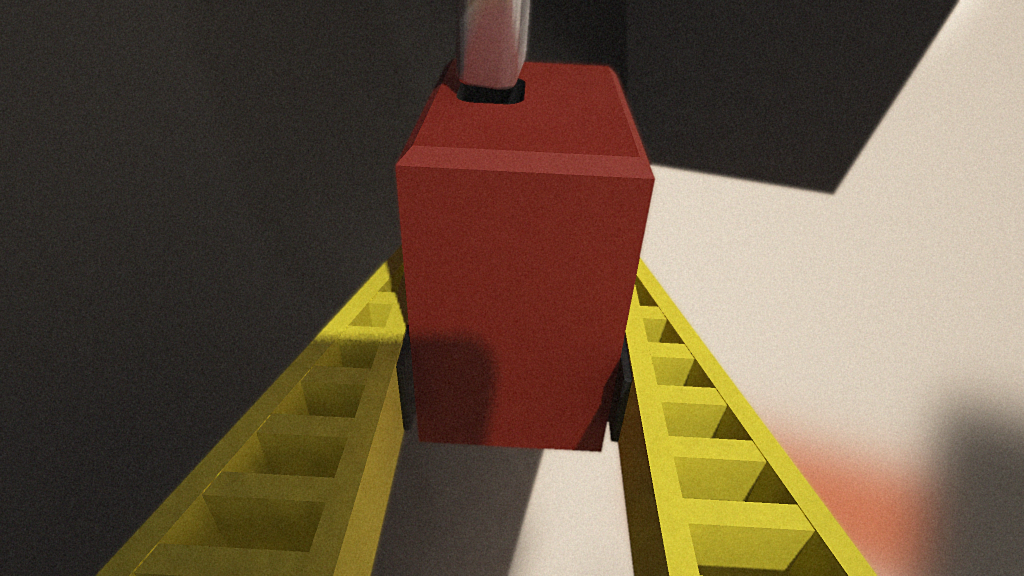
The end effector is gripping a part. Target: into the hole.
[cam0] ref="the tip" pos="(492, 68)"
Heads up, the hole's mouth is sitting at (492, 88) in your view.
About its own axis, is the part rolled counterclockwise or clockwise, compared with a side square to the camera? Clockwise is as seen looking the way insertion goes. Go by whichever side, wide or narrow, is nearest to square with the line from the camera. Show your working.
Across its tip, its midline runs from (464, 64) to (519, 72)
Square to the camera, that would run from (464, 67) to (520, 70)
So it's rolled about 11° clockwise
Answer: clockwise
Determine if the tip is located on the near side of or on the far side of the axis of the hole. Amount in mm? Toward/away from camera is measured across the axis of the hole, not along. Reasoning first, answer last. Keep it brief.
Tip at (492, 68), hole at (492, 88)
Gap along the axis ≈ 2.5 mm
Pushed straight in, it lands at (491, 89)
Its miss has a component of 0.1 px to the near side
Scale that way ≈ 2.4 px/mm
Offset = 0.1 / 2.4 = 0.0 mm
Answer: 0.0 mm
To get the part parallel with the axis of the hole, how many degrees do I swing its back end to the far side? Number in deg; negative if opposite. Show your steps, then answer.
If it were straight, the part would be seen about 75° from end-on
It's seen about 64° from end-on
Its back end leans 75 - 64 = 11° to the near side, so its tip points to the far side
Answer: 11
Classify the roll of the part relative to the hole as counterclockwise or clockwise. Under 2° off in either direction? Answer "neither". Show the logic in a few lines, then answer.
Across its tip, its midline runs from (464, 64) to (519, 72)
Matched to the hole, that would run from (464, 66) to (520, 70)
So it's rolled about 7° clockwise
Answer: clockwise
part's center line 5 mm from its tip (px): (493, 27)
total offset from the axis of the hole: 0.1 mm
